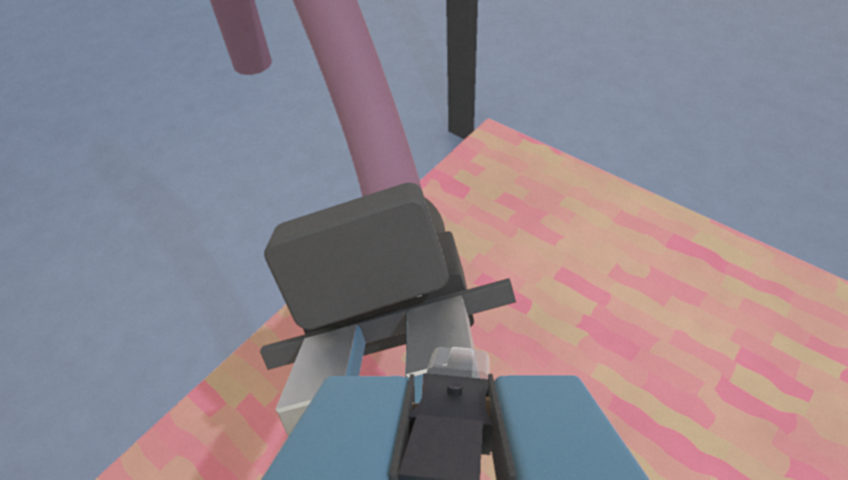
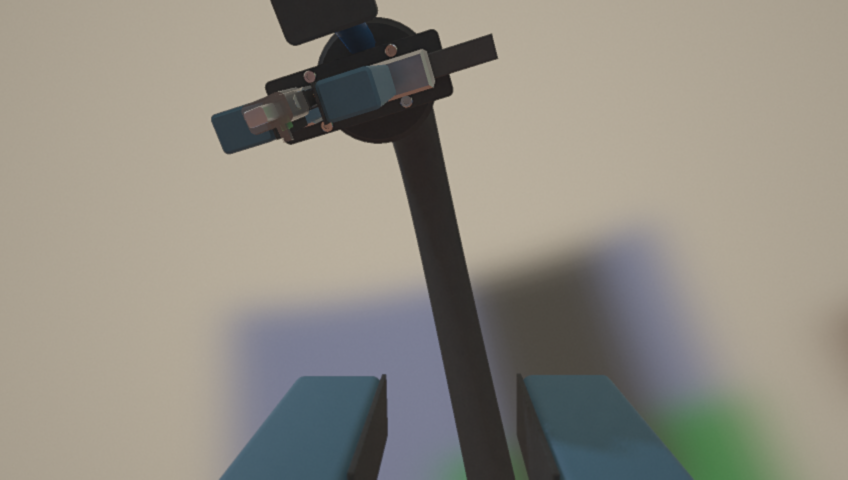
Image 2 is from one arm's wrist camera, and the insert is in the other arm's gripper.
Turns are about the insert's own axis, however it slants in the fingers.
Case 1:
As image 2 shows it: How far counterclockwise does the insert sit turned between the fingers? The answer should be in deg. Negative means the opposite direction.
4
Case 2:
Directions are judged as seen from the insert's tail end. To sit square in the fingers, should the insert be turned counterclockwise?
yes
